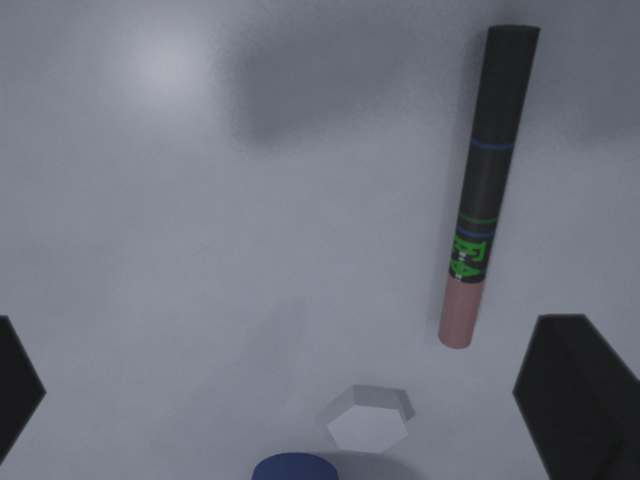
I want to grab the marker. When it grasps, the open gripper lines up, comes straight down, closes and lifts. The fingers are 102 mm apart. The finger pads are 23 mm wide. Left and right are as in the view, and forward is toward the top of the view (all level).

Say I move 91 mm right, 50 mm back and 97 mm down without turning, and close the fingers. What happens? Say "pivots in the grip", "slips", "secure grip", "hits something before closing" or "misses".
secure grip

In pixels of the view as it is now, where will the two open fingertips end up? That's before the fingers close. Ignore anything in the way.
(390, 272) and (618, 272)

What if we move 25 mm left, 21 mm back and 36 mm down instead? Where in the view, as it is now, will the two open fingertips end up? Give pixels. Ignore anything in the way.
(38, 314) and (377, 314)

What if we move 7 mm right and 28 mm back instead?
(99, 436) and (525, 437)
